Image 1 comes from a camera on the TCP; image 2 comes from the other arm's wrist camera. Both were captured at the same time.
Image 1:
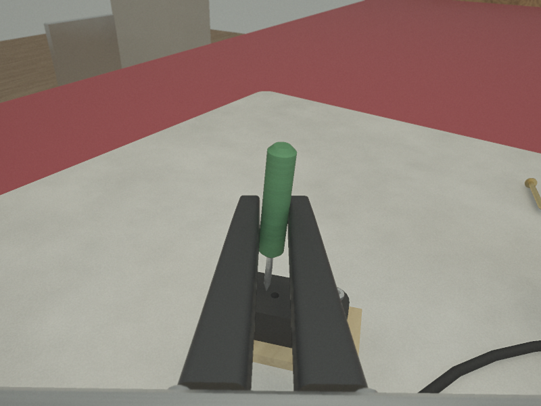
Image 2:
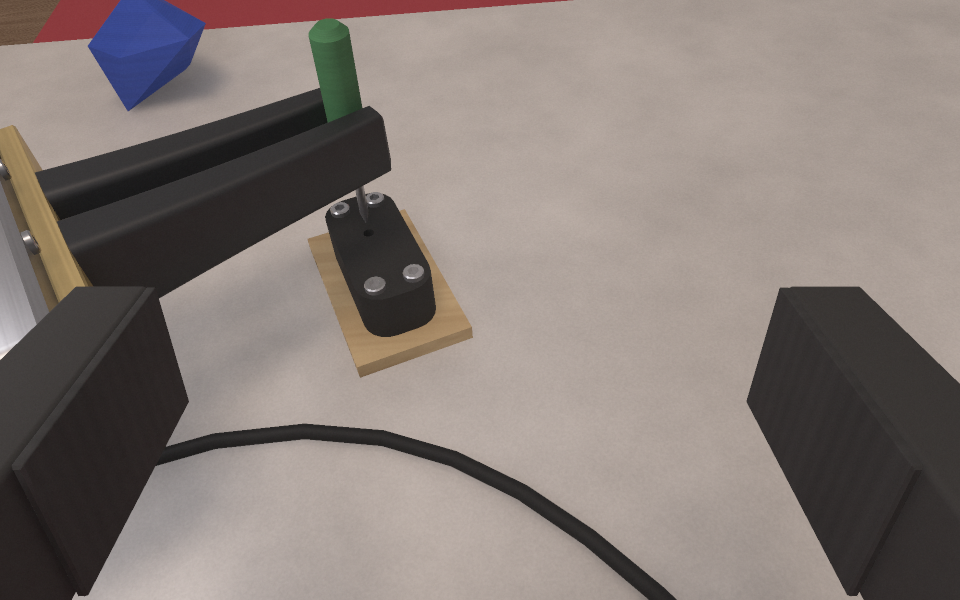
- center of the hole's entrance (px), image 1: (274, 295)
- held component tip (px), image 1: (266, 290)
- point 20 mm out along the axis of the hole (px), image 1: (276, 256)
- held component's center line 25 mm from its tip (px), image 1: (271, 240)
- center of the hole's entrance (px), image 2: (368, 232)
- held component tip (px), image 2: (366, 222)
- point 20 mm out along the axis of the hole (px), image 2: (356, 179)
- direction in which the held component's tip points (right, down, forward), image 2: [0.03, 0.64, 0.77]
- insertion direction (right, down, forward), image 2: [0.06, 0.67, 0.74]
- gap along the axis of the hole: 1.1 mm
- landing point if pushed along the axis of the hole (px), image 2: (366, 225)
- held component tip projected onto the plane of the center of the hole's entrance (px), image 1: (266, 292)
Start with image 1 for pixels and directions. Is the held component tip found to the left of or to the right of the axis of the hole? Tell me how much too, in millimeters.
3.5 mm left
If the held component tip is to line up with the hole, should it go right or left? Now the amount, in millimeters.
3.5 mm right
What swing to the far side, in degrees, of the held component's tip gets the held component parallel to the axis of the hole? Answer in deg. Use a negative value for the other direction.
0
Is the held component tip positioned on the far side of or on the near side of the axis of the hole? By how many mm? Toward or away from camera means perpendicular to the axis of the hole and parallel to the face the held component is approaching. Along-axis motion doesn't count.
1.3 mm to the far side
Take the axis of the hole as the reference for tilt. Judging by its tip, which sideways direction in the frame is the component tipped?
Left
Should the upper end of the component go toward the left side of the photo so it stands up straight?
Yes
